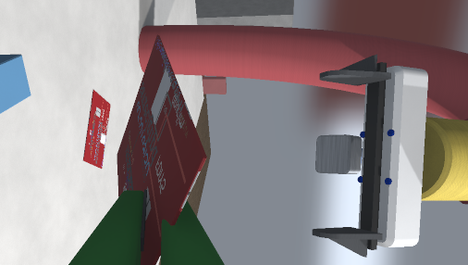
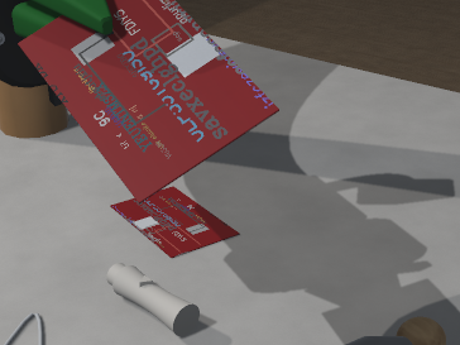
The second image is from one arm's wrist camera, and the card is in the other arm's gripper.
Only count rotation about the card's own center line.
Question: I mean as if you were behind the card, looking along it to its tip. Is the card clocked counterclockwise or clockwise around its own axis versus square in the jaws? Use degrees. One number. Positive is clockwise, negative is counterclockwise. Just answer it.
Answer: 18.1
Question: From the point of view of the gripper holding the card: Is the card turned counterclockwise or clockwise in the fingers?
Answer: clockwise
